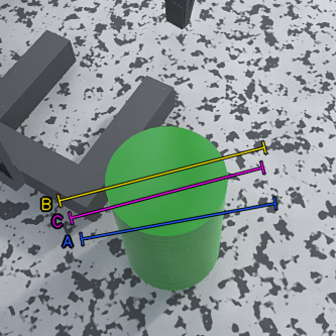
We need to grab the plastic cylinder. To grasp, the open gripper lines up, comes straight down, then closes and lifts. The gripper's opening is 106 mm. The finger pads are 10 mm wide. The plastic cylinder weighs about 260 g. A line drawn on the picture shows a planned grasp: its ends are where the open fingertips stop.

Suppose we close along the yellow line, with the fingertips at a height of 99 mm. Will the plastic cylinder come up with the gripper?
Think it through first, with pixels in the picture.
Open fingertips: (59, 200) and (264, 147)
Way in: clear.
Between the pads: nothing. They close 3 mm short of it.
Answer: No.
